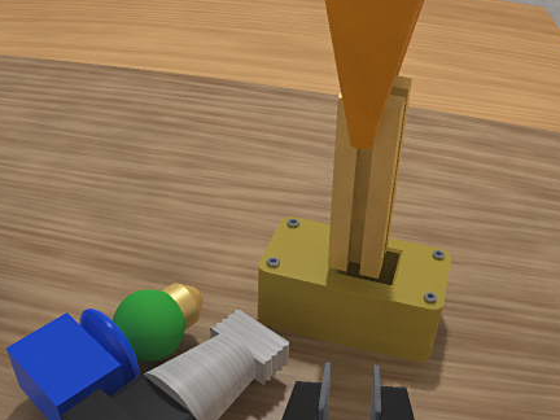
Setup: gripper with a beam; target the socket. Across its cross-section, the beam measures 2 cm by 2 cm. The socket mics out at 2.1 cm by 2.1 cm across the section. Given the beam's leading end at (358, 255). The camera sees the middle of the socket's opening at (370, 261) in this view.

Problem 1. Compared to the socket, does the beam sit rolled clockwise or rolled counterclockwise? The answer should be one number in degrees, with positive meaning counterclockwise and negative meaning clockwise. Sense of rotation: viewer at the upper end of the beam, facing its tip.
-1

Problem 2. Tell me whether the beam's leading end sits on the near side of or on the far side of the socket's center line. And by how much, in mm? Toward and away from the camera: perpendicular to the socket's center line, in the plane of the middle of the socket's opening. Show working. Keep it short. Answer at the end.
Tip at (358, 255), socket at (370, 261)
Gap along the axis ≈ 3.3 mm
Pushed straight in, it lands at (358, 261)
Its miss has a component of 1.9 px to the near side
Scale that way ≈ 1.58 px/mm
Offset = 1.9 / 1.58 = 1.2 mm
=> 1.2 mm to the near side

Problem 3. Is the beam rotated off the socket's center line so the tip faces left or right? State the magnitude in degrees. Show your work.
Tip at (358, 255)
50 mm back along its center line: (369, 153)
If it were straight, that would be at (374, 144)
The difference has a component of 3.8 px left
At about 2.88 px/mm, that's 3.8 / 2.88 = 1.3 mm
Its upper end leans asin(1.3 / 50) = 1° that way, so its tip points right
=> 1° right

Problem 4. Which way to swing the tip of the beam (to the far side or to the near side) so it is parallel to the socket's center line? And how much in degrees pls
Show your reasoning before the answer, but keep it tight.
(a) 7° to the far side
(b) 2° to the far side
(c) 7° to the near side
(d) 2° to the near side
Tip at (358, 255)
50 mm back along its center line: (369, 153)
If it were straight, that would be at (374, 144)
The difference has a component of 9.0 px to the near side
At about 1.41 px/mm, that's 9.0 / 1.41 = 6.4 mm
Its upper end leans asin(6.4 / 50) = 7° that way, so its tip points to the far side
=> c
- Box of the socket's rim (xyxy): [339, 240, 400, 283]
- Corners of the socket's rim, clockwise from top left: (350, 240), (400, 251), (392, 283), (339, 271)
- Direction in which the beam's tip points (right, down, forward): [-0.10, 0.73, 0.67]
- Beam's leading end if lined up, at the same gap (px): (371, 255)
